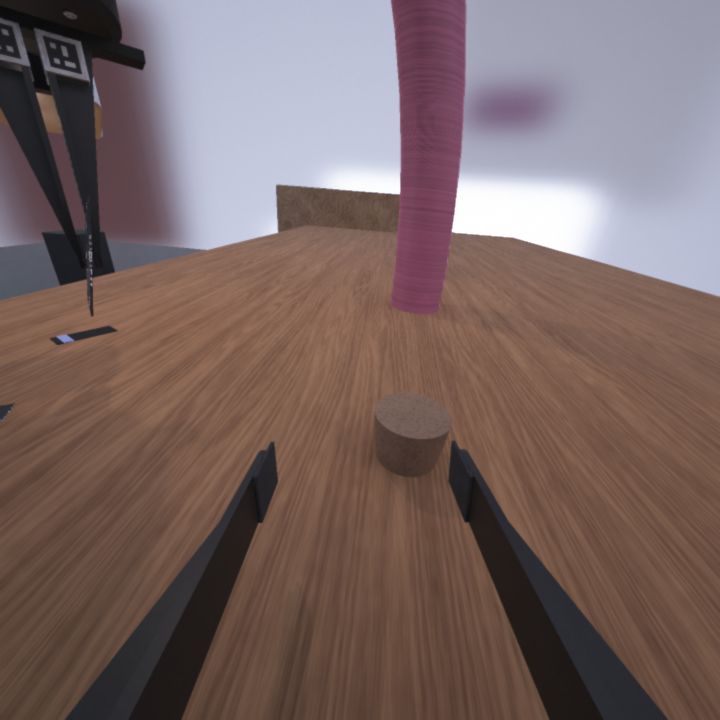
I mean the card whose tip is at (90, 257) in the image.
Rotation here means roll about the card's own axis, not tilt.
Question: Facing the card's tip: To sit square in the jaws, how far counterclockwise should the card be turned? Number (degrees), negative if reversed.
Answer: 12

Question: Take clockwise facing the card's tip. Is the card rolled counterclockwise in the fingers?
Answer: No

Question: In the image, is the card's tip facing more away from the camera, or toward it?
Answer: Toward

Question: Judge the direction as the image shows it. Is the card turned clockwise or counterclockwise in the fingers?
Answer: Clockwise
